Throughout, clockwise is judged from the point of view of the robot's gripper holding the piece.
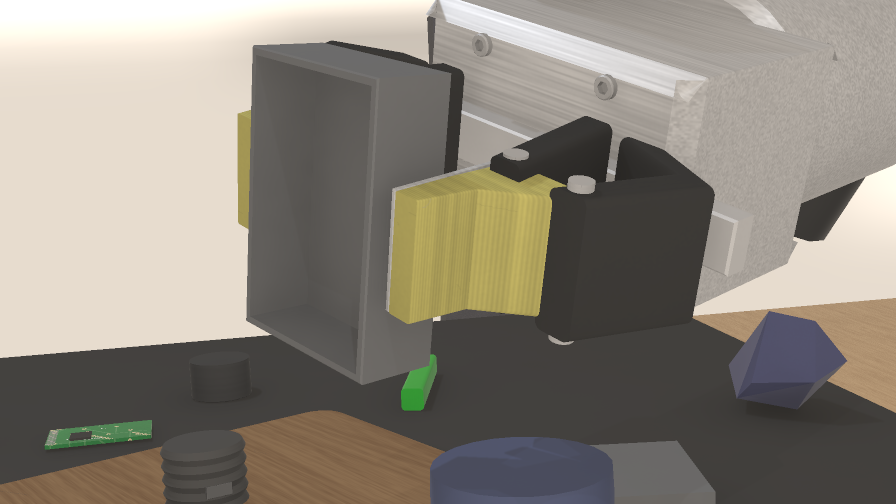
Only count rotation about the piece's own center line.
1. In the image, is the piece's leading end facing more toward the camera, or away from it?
toward

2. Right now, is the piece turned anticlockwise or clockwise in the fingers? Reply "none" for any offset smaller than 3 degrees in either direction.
clockwise
